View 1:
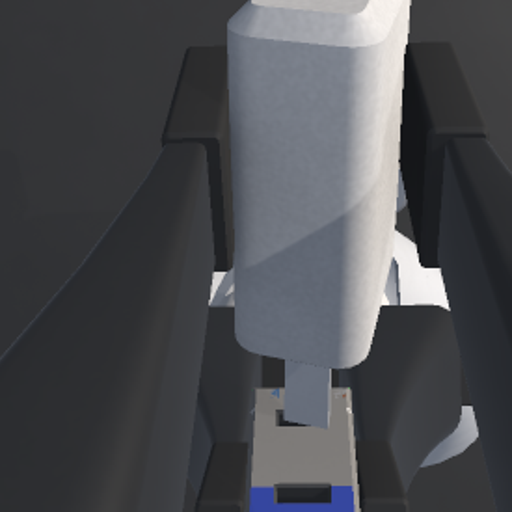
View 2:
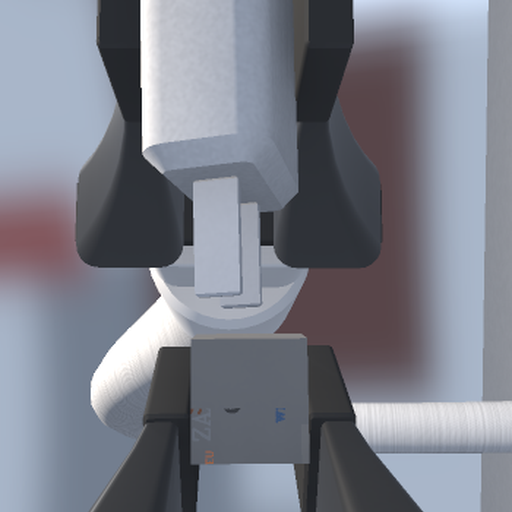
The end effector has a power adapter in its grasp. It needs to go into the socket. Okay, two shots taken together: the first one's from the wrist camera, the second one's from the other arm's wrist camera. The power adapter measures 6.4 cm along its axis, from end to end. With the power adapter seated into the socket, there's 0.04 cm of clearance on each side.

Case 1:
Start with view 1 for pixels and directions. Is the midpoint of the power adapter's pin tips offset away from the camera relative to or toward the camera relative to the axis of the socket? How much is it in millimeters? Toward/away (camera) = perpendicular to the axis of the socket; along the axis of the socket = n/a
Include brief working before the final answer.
View 1: leading end at (317, 389), socket at (302, 453)
View 2: leading end at (230, 302), socket at (246, 342)
Let g be the gap along the axis, d the offset away from view 1's camera, and s the offset to the right in view 1
s ≈ 2.2 mm
In view 1 it looks 8.6 mm out along the axis: 0.64 g + 0.77 d - 0.01 s = 8.6
In view 2 it looks 5.8 mm out along the axis: 0.99 g + 0.1 d = 5.8
Solving: g = 5.2 mm, d = 6.9 mm
So: Away, 6.9 mm

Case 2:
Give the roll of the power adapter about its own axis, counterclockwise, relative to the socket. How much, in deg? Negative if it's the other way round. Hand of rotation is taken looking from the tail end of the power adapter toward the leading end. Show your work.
Across its leading end, its midline runs from (296, 385) to (337, 393)
Matched to the socket, that would run from (296, 389) to (338, 389)
So it's rolled about 15° clockwise
So: -15

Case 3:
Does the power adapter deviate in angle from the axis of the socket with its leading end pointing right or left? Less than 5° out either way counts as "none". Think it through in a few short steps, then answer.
Leading end at (317, 389)
50 mm back along its center line: (324, 85)
If it were straight, that would be at (319, 90)
The difference has a component of 5.9 px right
At about 8.06 px/mm, that's 5.9 / 8.06 = 0.7 mm
Its tail end leans asin(0.7 / 50) = 1° that way, so its leading end points left
So: none

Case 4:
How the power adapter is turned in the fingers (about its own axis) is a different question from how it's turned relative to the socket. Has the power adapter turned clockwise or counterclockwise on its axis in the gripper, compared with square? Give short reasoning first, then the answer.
Across its leading end, its midline runs from (296, 385) to (337, 393)
Square in the fingers, that would run from (296, 389) to (338, 389)
So it's rolled about 15° clockwise
So: Clockwise

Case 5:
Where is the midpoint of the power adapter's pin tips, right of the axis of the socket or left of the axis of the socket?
Right

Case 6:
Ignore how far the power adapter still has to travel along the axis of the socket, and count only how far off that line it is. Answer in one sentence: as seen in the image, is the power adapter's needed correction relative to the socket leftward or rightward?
Its needed correction is leftward.

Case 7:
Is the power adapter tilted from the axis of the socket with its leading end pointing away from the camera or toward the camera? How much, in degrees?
Toward, 2°

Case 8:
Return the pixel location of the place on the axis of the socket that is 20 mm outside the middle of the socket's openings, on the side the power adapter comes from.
(301, 348)

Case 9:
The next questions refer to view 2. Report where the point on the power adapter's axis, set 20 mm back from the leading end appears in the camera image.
(227, 166)

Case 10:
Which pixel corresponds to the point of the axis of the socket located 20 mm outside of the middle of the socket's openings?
(244, 216)

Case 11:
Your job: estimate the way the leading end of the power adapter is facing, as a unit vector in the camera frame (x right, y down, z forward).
[0.02, 1.00, -0.06]

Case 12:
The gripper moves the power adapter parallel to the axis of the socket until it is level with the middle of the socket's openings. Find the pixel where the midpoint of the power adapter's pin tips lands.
(231, 337)

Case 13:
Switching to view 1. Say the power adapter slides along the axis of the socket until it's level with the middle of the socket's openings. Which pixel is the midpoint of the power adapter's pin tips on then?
(317, 414)
